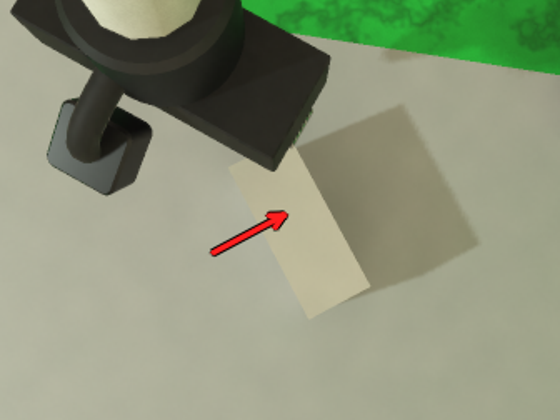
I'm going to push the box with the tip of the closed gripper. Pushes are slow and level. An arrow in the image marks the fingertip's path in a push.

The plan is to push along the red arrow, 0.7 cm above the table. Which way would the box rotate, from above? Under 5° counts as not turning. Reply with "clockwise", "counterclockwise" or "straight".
clockwise
